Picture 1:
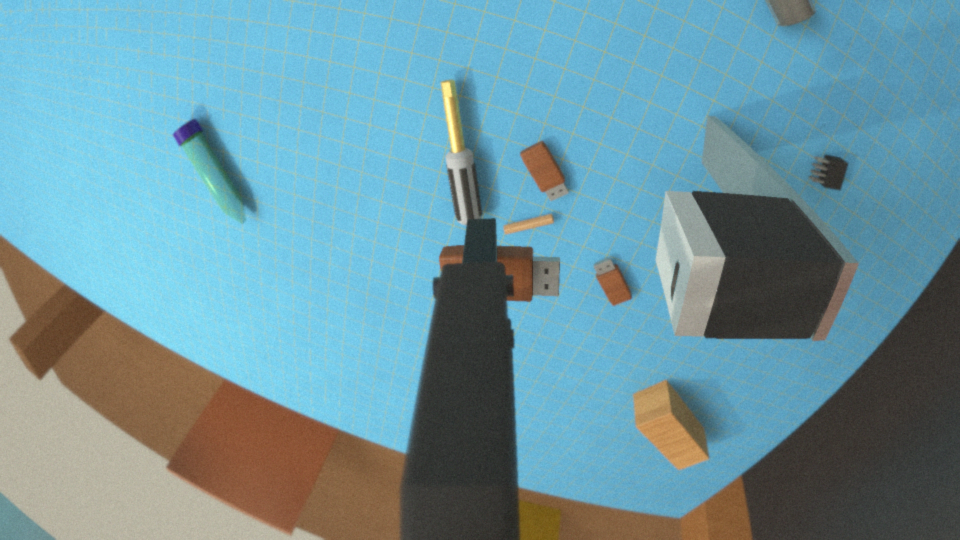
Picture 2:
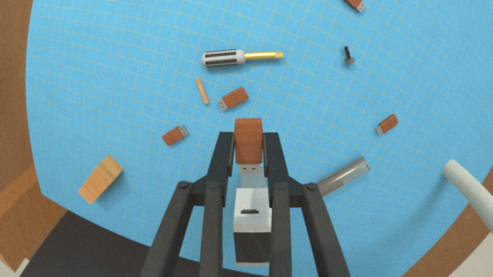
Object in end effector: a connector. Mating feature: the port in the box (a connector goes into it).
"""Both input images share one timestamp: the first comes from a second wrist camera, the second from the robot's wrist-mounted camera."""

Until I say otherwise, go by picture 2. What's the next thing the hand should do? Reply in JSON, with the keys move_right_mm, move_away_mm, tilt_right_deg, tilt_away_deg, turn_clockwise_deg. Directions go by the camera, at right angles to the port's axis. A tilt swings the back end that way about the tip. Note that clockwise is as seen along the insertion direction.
{"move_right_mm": 0.1, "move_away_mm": 0.0, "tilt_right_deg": 0, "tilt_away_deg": 0, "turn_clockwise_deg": 0}
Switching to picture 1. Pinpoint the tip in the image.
[559, 275]
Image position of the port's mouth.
[674, 279]
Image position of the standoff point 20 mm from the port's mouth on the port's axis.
[617, 277]
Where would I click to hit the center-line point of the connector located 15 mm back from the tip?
[514, 274]
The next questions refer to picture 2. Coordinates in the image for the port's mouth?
[249, 211]
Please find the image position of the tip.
[249, 172]
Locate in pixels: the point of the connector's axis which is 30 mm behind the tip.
[248, 133]
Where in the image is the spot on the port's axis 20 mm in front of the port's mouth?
[249, 192]
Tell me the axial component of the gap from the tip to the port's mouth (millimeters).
39 mm
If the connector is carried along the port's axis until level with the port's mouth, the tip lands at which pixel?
[249, 211]
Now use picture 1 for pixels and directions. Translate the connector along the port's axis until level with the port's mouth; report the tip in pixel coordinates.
[674, 279]
